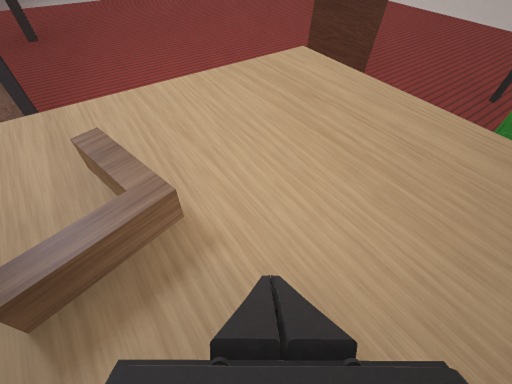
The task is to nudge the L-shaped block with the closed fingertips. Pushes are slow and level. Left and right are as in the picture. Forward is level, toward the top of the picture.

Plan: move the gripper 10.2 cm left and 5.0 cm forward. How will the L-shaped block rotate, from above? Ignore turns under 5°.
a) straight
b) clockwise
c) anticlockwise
a

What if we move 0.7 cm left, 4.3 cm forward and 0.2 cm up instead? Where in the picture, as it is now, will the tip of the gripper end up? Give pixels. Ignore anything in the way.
(255, 209)

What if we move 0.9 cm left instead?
(250, 285)

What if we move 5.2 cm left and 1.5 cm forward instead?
(166, 255)

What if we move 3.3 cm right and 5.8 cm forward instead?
(318, 195)
